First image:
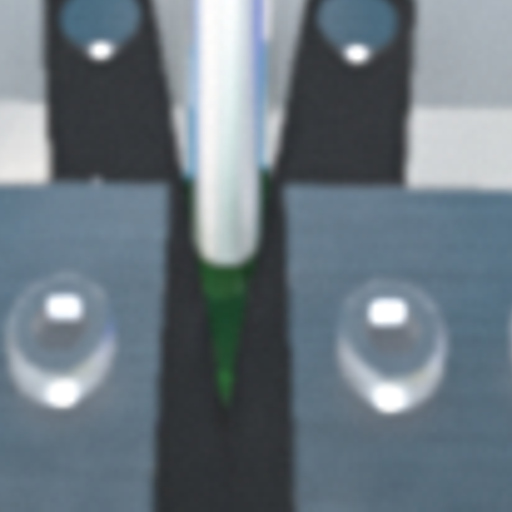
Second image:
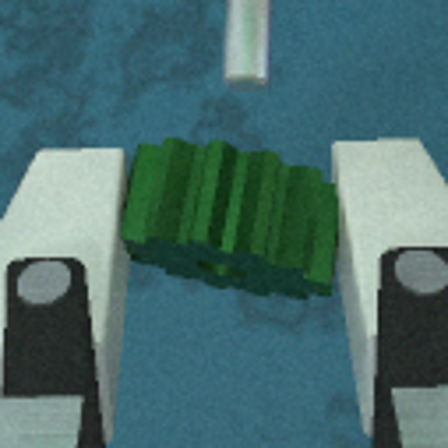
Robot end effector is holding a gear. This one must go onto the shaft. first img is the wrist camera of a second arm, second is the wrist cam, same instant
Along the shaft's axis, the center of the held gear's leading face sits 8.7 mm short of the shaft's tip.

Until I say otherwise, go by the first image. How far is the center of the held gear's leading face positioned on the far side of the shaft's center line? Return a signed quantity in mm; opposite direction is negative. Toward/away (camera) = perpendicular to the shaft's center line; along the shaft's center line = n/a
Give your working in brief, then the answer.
The first image: leading end at x=219, y=267, shaft at x=226, y=236
The second image: leading end at x=237, y=175, shaft at x=246, y=87
Let g be the gap along the axis, d the offset away from the first image's camera, and s the offset to the right in the first image
s ≈ -0.6 mm
In the first image it looks 2.4 mm out along the axis: 0.55 g - 0.84 d = 2.4
In the second image it looks 9.2 mm out along the axis: 0.96 g + 0.27 d = 9.2
Solving: g = 8.8 mm, d = 2.9 mm
Final answer: 2.9

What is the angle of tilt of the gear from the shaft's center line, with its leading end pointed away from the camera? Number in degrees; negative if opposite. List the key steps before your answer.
Leading end at x=219, y=267
10 mm back along its center line: x=203, y=344
If it were straight, that would be at x=218, y=336
The difference has a component of 8.6 px towards the camera
At about 11.49 px/mm, that's 8.6 / 11.49 = 0.7 mm
Its back end leans asin(0.7 / 10) = 4° that way, so its leading end points away from the camera
Final answer: 4

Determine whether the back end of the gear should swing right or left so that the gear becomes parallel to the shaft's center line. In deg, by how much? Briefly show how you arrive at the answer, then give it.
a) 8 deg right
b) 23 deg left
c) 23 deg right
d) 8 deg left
Leading end at x=219, y=267
10 mm back along its center line: x=203, y=344
If it were straight, that would be at x=218, y=336
The difference has a component of 15.0 px left
At about 10.77 px/mm, that's 15.0 / 10.77 = 1.4 mm
Its back end leans asin(1.4 / 10) = 8° that way, so its leading end points right
Final answer: a
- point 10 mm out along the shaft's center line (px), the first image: x=226, y=310
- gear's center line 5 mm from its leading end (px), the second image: x=229, y=224
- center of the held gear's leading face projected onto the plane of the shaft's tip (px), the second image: x=240, y=94
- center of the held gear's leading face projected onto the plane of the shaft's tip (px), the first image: x=219, y=203

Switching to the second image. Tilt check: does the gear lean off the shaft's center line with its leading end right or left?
right

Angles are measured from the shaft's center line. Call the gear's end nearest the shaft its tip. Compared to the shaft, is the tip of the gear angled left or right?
Right.
